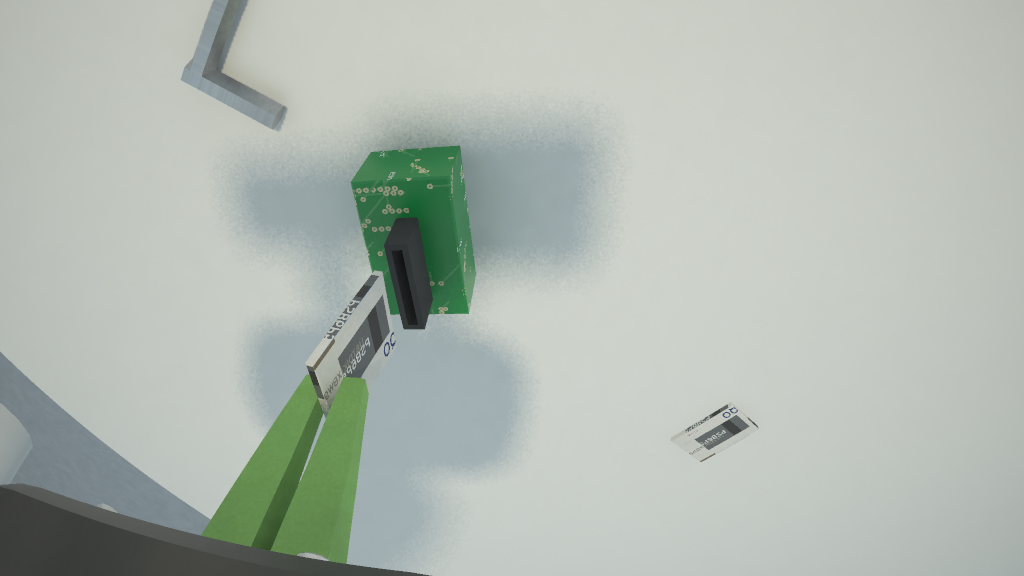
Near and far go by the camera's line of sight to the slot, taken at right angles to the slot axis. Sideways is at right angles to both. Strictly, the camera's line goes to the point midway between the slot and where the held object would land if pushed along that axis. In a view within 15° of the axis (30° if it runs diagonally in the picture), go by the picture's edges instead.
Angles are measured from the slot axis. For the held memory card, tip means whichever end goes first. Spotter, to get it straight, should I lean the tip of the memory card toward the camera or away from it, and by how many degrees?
Away from the camera, 6.1°
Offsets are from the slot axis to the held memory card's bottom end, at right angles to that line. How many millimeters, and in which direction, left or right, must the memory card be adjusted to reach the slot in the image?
3 mm, right
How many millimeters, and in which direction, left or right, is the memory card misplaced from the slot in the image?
3 mm, left
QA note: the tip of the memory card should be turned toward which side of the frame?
Left
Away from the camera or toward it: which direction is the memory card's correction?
Away from the camera.
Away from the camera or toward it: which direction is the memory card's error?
Toward the camera.
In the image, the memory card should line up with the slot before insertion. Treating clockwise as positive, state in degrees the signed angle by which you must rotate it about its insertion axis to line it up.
-3.6°
